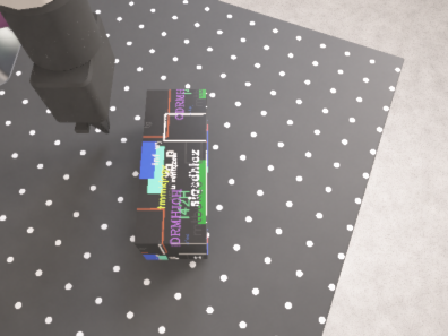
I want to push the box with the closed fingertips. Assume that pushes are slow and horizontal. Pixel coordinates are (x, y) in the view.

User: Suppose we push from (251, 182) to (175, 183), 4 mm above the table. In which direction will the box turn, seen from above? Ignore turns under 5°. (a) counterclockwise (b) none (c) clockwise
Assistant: b
